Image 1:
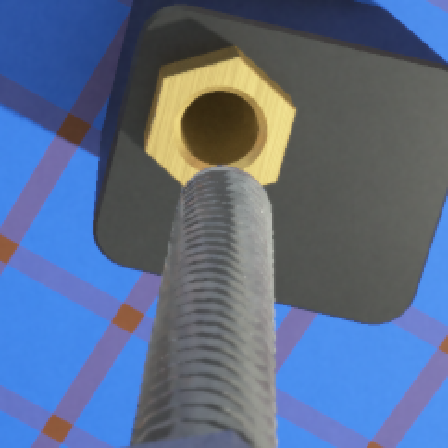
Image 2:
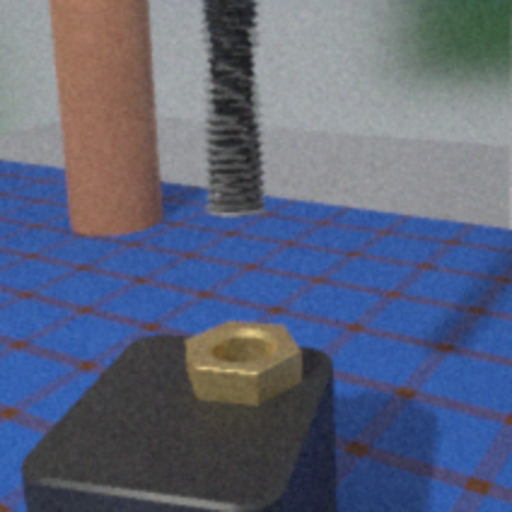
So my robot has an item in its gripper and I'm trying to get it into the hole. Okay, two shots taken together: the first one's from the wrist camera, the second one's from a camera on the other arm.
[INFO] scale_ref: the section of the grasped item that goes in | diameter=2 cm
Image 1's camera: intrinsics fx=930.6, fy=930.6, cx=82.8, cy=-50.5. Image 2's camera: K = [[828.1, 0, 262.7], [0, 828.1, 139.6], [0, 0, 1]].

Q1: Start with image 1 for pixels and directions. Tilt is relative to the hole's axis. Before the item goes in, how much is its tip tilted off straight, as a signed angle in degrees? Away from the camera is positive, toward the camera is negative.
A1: +2°
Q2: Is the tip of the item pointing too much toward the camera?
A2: No
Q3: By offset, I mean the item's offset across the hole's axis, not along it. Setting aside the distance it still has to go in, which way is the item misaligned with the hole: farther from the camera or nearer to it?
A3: Nearer
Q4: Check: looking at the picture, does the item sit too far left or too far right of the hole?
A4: Too far left
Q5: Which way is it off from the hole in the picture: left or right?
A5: Left
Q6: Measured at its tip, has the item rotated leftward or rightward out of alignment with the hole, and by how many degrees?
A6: Rightward, 7°
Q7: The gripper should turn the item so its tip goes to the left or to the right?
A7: So the tip goes to the left.
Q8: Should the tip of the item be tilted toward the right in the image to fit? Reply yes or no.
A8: no
